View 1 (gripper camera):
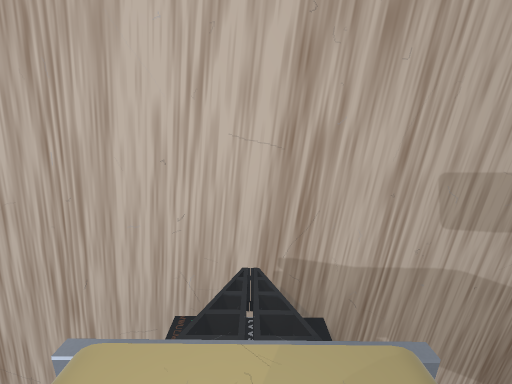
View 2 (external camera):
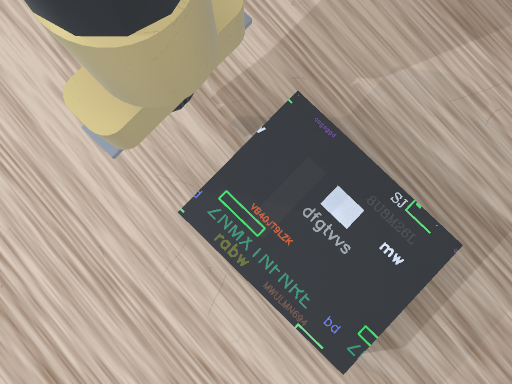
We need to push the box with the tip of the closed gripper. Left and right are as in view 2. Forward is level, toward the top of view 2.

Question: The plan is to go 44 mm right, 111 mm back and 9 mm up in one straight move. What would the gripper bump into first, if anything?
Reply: The box
